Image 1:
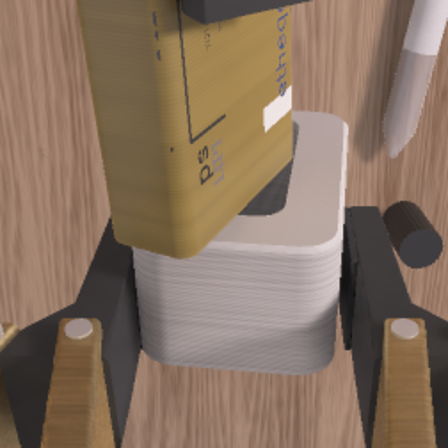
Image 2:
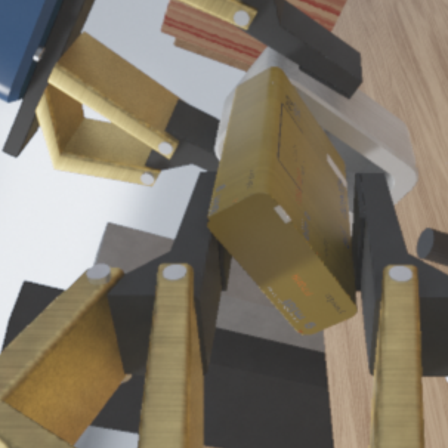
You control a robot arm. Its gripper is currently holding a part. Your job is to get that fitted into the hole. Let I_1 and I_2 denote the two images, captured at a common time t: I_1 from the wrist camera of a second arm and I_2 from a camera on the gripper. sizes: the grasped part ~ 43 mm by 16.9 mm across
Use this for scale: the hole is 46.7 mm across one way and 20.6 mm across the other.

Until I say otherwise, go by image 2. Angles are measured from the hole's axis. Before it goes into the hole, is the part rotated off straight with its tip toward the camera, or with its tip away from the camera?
It's rotated with its tip away from the camera.

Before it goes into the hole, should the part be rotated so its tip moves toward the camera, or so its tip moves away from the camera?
It should be rotated so its tip moves toward the camera.

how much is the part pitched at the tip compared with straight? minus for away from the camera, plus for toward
-3°

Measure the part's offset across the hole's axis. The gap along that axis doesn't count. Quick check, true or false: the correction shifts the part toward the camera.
False

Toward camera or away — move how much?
15 mm away from the camera.

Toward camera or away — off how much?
15 mm toward the camera.

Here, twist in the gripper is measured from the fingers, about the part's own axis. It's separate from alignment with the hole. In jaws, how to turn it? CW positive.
+32°

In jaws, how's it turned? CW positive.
-32°

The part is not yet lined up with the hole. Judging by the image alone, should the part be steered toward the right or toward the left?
Toward the right

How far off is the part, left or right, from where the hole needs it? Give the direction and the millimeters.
11 mm left

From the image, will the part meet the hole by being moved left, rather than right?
No

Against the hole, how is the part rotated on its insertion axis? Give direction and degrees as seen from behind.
Clockwise 20°

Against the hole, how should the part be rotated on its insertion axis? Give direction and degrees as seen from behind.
Anticlockwise 20°
